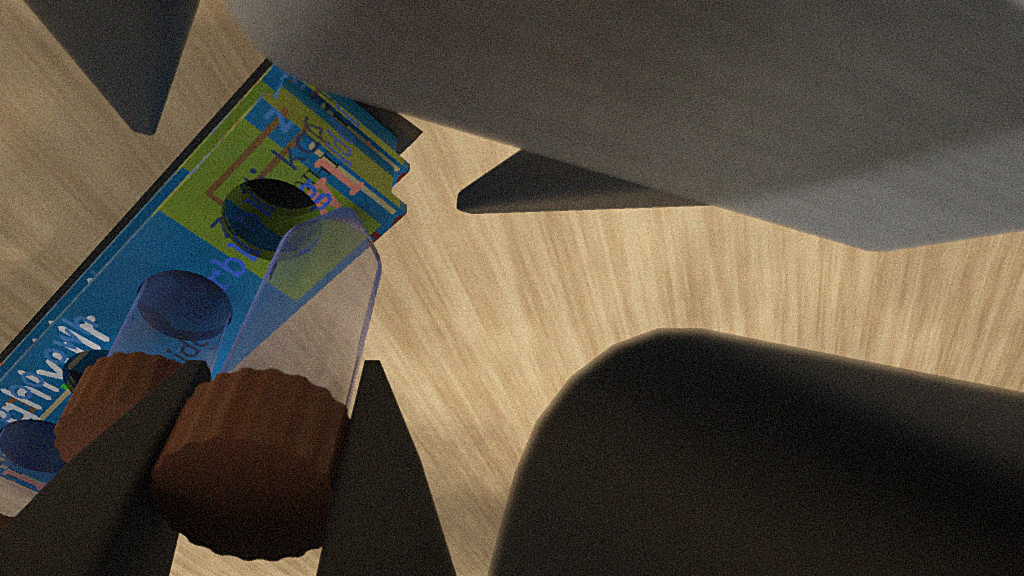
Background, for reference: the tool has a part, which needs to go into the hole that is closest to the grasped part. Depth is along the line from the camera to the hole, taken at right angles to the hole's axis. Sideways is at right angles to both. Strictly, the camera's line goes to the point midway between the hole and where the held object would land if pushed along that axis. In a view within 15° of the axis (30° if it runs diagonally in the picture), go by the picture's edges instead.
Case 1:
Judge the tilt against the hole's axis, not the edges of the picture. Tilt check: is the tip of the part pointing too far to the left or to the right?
right
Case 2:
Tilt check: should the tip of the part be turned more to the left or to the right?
left
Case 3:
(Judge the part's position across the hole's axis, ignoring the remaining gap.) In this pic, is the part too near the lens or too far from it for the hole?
Too near
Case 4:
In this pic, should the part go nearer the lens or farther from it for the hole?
Farther
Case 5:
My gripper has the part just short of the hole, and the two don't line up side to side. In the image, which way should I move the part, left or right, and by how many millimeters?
Left, 15.7 mm
